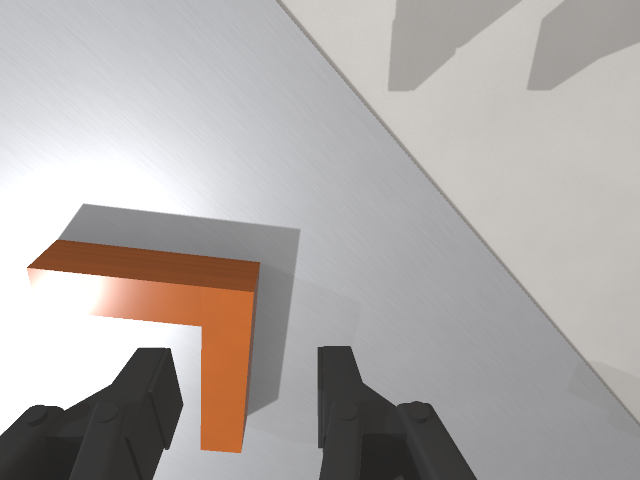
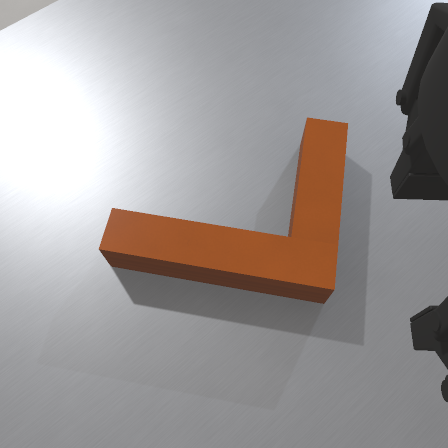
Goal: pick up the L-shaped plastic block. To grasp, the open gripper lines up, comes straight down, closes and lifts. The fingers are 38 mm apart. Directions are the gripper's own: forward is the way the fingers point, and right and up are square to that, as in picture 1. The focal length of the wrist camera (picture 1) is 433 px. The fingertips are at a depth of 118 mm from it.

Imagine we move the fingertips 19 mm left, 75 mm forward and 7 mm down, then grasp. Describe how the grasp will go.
A finger hits the L-shaped plastic block on the way in.

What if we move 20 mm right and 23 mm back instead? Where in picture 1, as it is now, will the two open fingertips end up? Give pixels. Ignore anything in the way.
[237, 456] and [406, 454]

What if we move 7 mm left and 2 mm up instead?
[149, 372] and [290, 371]

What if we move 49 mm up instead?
[140, 213] and [316, 212]

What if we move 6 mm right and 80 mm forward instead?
[243, 235] and [331, 235]

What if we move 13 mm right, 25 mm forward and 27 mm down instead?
[247, 376] and [354, 375]

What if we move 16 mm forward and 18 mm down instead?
[200, 379] and [317, 378]

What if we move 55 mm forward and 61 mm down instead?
[234, 381] and [318, 380]
